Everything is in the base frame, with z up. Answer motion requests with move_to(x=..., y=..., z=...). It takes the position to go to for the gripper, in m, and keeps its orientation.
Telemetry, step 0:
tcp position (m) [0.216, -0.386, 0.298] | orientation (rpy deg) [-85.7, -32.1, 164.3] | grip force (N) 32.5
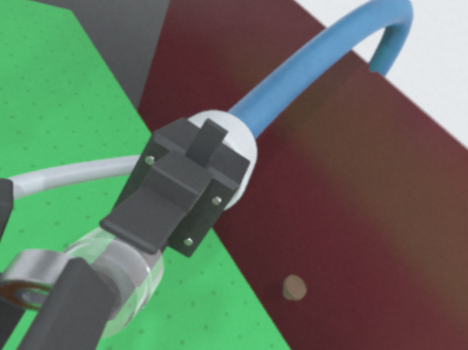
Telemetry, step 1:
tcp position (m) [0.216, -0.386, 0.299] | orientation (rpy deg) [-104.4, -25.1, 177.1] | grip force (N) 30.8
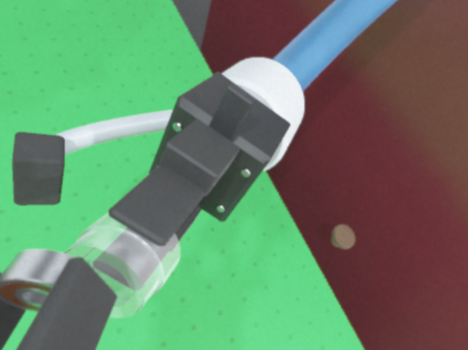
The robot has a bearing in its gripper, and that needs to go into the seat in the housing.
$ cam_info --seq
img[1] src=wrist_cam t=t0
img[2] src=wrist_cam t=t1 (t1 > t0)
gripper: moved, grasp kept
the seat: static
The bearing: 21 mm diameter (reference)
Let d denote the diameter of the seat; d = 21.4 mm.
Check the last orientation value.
[-104.4, -25.1, 177.1]

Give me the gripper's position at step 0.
[0.216, -0.386, 0.298]
